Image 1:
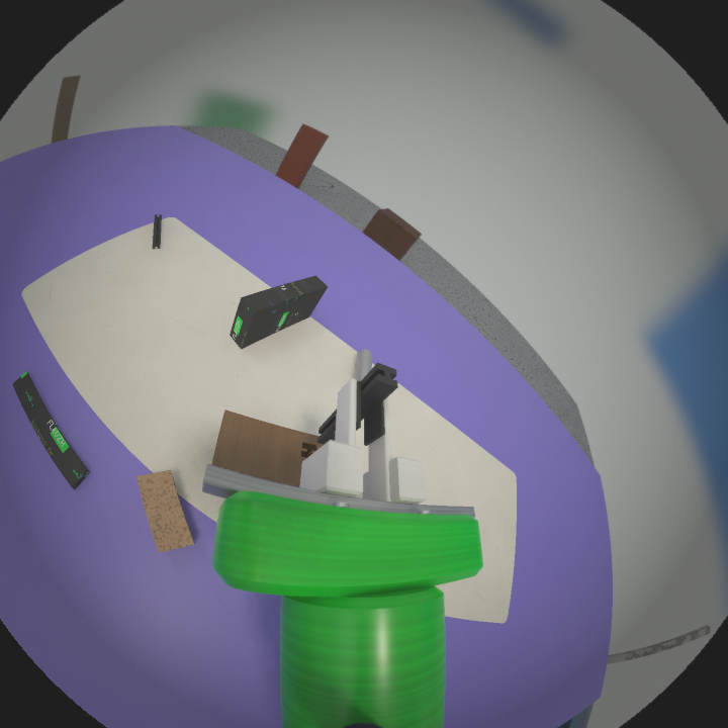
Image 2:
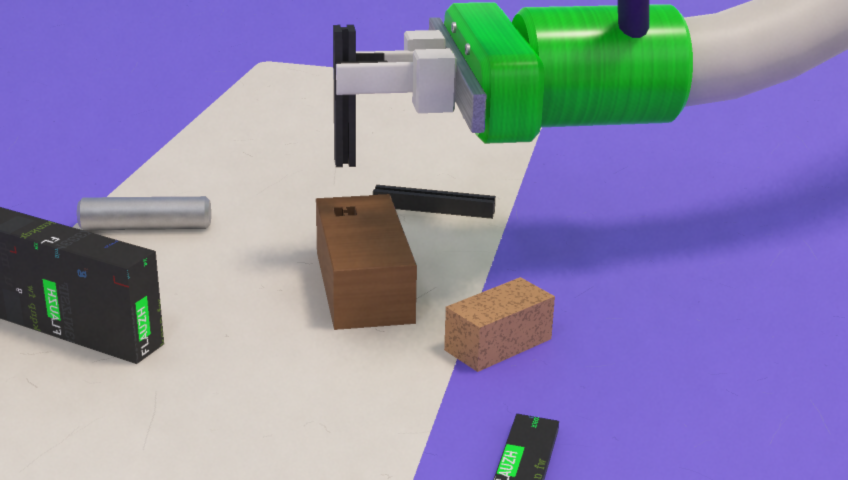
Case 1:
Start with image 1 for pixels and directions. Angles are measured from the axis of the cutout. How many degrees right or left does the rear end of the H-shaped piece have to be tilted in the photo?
3° right.
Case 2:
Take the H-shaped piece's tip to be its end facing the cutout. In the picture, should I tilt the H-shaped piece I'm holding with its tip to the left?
Yes
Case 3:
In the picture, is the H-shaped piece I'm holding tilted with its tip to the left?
No
